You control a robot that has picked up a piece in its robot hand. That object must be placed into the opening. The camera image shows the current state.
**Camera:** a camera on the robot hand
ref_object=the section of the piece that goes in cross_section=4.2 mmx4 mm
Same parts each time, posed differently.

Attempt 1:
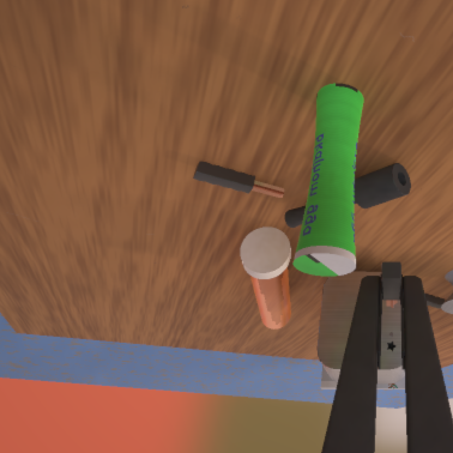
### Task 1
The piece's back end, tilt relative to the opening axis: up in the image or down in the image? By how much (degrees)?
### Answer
0°
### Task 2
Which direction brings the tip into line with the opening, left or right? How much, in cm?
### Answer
0.00 cm
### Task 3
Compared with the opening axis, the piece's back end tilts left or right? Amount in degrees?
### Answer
0°
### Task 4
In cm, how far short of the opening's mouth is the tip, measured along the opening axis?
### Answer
Hard to tell from nearly end-on: roughly 5.90 to 8.50 cm. A look from the side would settle it.

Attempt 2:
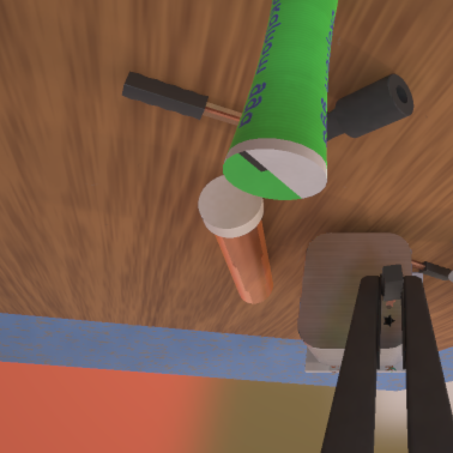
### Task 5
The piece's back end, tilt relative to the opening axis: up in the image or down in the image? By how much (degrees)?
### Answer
Down, 1°
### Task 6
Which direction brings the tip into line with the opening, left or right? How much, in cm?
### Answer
Left, 0.06 cm
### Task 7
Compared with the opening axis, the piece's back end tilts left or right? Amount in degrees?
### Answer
Right, 2°
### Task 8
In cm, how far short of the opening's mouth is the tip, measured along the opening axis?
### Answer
Hard to tell from nearly end-on: roughly 1.00 to 3.10 cm. A look from the side would settle it.

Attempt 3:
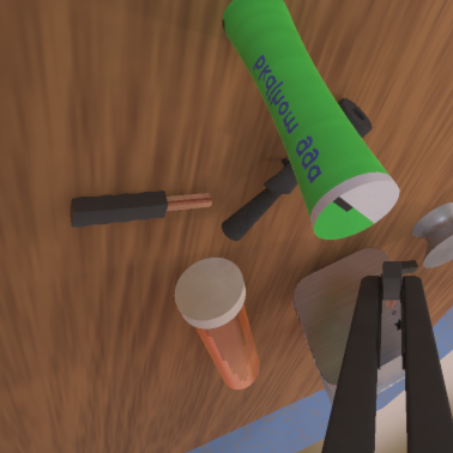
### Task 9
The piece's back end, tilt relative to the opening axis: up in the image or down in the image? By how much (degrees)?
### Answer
0°
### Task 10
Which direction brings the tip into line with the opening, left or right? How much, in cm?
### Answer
Right, 0.42 cm
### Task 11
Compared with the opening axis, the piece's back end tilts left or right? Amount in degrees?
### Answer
Right, 1°
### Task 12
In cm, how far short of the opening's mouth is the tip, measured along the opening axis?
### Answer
Hard to tell from nearly end-on: roughly 1.80 to 4.00 cm. A look from the side would settle it.

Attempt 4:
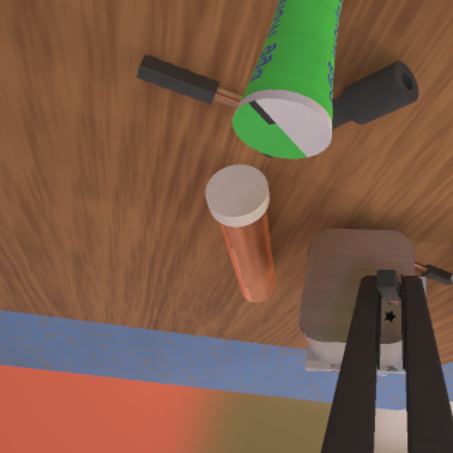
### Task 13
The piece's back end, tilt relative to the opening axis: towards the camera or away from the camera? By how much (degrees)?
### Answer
Towards, 7°
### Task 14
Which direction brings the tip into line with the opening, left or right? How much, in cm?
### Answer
Left, 0.20 cm
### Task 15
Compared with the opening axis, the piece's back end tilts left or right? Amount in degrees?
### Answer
Left, 5°
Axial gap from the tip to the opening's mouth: 1.65 cm
